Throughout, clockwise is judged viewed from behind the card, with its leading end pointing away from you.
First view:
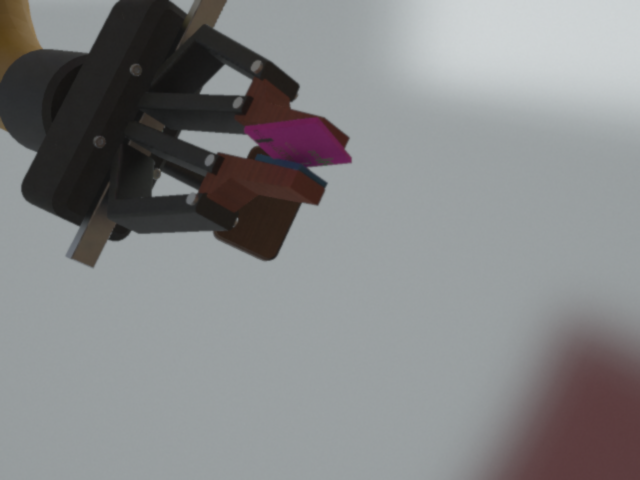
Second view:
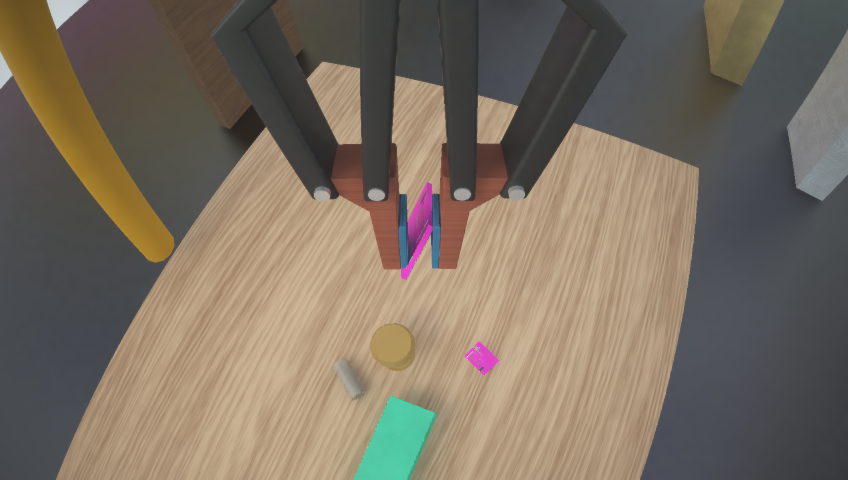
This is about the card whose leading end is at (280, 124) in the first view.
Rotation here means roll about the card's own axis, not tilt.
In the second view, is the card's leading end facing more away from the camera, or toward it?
Away
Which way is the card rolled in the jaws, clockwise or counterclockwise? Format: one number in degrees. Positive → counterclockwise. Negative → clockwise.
-24
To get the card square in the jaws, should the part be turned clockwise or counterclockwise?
Counterclockwise
